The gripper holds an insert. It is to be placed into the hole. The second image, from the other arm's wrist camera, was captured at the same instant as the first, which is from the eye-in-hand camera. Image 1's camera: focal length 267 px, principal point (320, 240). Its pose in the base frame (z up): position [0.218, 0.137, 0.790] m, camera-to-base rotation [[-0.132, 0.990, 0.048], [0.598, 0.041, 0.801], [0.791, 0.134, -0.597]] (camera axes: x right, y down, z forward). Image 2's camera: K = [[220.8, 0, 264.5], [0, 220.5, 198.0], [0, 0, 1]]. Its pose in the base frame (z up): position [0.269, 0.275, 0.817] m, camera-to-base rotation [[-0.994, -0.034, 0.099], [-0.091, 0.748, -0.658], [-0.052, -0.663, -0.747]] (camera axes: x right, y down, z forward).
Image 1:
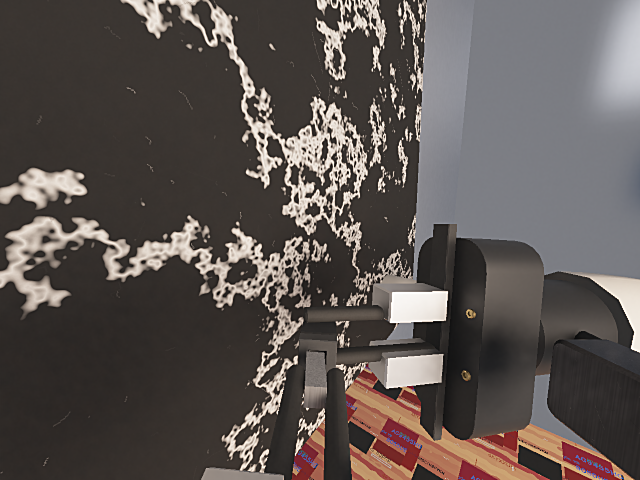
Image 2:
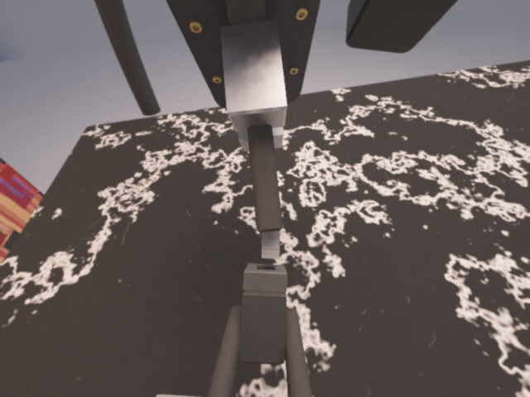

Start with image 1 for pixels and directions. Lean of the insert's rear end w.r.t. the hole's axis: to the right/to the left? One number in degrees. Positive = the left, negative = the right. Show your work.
Tip at (314, 360)
20 mm back along its center line: (315, 389)
If it were straight, that would be at (312, 388)
The difference has a component of 3.1 px to the right
At about 2.81 px/mm, that's 3.1 / 2.81 = 1.1 mm
Its rear end leans asin(1.1 / 20) = 3° that way, so its tip points to the left
Answer: -3
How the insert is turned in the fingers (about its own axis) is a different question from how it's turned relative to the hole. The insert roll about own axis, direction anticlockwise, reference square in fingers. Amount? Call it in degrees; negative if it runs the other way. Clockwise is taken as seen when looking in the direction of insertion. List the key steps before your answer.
Across its tip, its midline runs from (306, 360) to (323, 361)
Square in the fingers, that would run from (306, 360) to (323, 361)
So it's rolled about 0°
Answer: 0
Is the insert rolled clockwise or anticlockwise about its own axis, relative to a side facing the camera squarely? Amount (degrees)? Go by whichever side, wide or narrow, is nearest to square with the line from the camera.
5° clockwise
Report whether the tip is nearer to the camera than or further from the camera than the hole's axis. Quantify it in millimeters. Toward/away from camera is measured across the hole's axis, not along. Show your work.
Image 1: tip at (314, 360), hole at (317, 359)
Image 2: tip at (270, 256), hole at (265, 267)
Let g be the gap along the axis, d the offset away from image 1's camera, and s the offset to the right in image 1
s ≈ -0.9 mm
In image 1 it looks 0.5 mm out along the axis: 0.45 g + 0.89 d + 0.01 s = 0.5
In image 2 it looks 4.9 mm out along the axis: 0.98 g + 0.01 d - 0.2 s = 4.9
Solving: g = 4.8 mm, d = -1.9 mm
Answer: 1.9 mm nearer
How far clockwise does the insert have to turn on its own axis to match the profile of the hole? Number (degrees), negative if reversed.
-2
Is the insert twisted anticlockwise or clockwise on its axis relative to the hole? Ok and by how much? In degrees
2° clockwise
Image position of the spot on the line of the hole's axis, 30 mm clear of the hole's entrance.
(313, 403)
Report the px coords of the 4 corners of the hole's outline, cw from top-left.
(308, 350), (326, 351), (325, 368), (307, 367)
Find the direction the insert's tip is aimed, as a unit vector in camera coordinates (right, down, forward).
[-0.03, -0.06, 1.00]
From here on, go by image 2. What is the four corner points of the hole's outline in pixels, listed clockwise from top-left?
(257, 265), (274, 266), (275, 270), (256, 269)
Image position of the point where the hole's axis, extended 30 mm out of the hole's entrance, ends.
(268, 199)
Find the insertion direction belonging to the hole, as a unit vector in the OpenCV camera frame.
[-0.04, 0.99, -0.10]
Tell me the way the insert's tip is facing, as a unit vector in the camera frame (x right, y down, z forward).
[-0.03, 1.00, -0.05]
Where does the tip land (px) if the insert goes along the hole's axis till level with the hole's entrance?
(270, 267)
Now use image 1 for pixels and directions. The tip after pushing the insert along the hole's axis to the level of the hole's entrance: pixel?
(315, 355)
